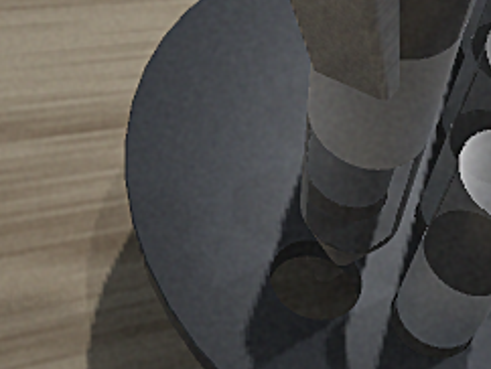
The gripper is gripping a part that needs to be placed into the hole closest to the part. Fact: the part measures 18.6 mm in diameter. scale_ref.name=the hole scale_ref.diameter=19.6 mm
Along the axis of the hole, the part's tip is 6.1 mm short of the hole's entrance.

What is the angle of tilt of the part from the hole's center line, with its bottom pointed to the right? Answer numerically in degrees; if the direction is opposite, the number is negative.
2

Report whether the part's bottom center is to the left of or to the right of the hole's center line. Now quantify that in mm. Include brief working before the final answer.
Bottom at (341, 255), hole at (316, 279)
Gap along the axis ≈ 6.1 mm
Pushed straight in, it lands at (336, 272)
Its miss has a component of 17.9 px to the right
Scale that way ≈ 4.75 px/mm
Offset = 17.9 / 4.75 = 3.8 mm
=> 3.8 mm right

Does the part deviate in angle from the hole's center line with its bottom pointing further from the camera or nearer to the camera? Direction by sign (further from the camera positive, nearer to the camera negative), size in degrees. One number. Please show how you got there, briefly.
Bottom at (341, 255)
30 mm back along its center line: (361, 158)
If it were straight, that would be at (371, 146)
The difference has a component of 13.6 px nearer to the camera
At about 4.73 px/mm, that's 13.6 / 4.73 = 2.9 mm
Its tail end leans asin(2.9 / 30) = 6° that way, so its bottom points further from the camera
=> 6

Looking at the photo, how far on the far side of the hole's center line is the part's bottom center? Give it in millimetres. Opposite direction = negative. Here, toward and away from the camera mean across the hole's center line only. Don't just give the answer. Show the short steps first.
Bottom at (341, 255), hole at (316, 279)
Gap along the axis ≈ 6.1 mm
Pushed straight in, it lands at (336, 272)
Its miss has a component of 11.9 px further from the camera
Scale that way ≈ 3.95 px/mm
Offset = 11.9 / 3.95 = 3.0 mm
=> 3.0

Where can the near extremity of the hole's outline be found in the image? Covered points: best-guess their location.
(306, 317)
